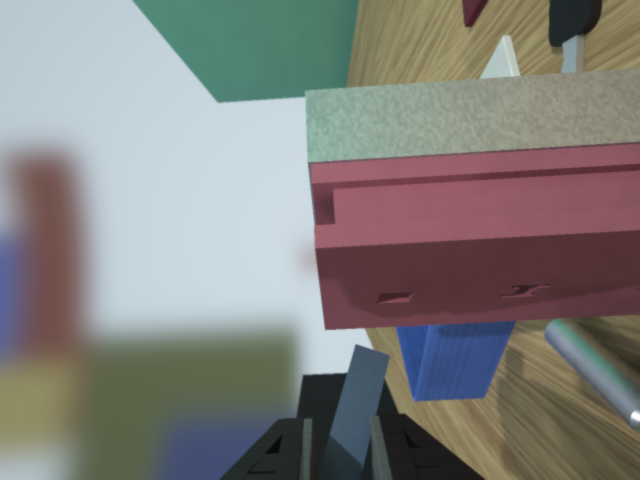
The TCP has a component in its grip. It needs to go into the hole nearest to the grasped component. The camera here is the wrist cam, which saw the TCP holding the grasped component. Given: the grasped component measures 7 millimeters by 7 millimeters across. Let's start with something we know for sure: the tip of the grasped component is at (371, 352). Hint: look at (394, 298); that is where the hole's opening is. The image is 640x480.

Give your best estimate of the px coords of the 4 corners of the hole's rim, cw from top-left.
(379, 293), (415, 291), (408, 301), (376, 303)
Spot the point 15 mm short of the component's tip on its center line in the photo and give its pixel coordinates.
(350, 430)
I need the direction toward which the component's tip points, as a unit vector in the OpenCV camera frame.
[0.32, -0.86, 0.40]
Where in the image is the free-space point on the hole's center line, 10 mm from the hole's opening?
(401, 344)
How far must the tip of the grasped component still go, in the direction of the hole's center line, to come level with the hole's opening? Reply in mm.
11.2 mm
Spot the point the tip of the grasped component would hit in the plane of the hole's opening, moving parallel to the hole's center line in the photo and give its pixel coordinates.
(365, 299)
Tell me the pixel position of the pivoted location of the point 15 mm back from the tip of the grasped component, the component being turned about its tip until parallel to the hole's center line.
(380, 435)
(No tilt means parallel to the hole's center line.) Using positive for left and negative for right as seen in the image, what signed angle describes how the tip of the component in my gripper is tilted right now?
-21.0°
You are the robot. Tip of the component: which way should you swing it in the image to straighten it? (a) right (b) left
b
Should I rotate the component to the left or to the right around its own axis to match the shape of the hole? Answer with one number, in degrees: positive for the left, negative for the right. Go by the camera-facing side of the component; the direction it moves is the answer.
-0.8
